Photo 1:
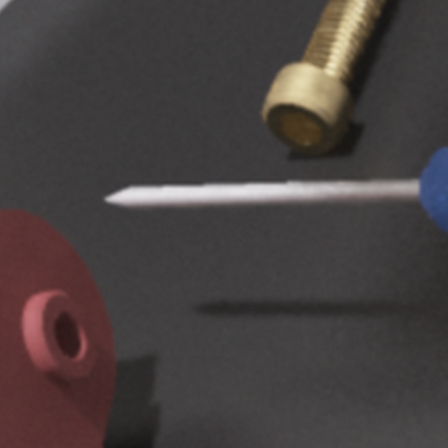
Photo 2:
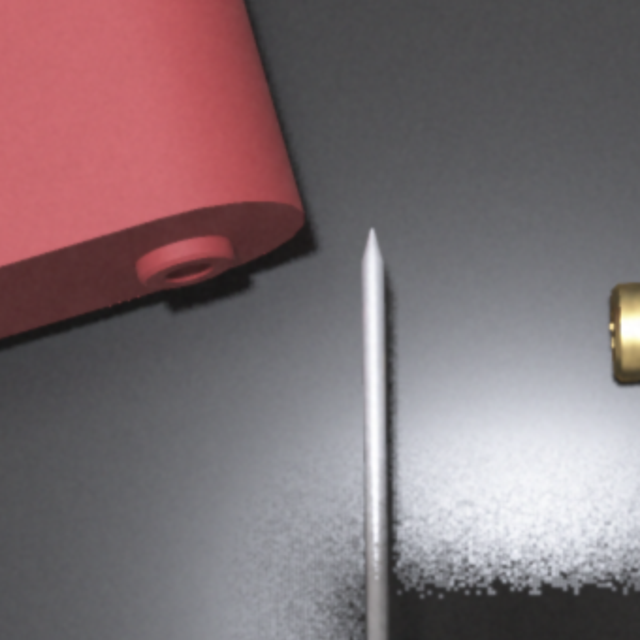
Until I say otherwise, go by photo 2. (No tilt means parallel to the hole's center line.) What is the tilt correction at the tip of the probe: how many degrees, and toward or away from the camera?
2° away from the camera
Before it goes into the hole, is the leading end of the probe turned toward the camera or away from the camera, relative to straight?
toward
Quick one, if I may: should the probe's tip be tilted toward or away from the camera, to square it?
Away
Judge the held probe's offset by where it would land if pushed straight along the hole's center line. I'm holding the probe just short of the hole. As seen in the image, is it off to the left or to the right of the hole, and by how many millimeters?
To the right, 17.0 mm
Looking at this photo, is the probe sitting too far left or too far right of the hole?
It's sitting too far right.
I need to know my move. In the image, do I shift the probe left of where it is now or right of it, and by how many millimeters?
Left of it, 17.0 mm
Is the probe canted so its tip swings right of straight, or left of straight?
Right
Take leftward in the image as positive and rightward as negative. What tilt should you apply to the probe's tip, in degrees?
15°
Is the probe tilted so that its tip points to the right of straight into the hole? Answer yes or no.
yes
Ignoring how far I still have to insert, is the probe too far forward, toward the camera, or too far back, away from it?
It's too far forward.
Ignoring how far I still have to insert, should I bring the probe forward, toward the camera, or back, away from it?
I should bring it back.
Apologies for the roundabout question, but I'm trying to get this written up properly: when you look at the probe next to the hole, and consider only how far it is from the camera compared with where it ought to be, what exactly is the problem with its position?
It's too close to the camera
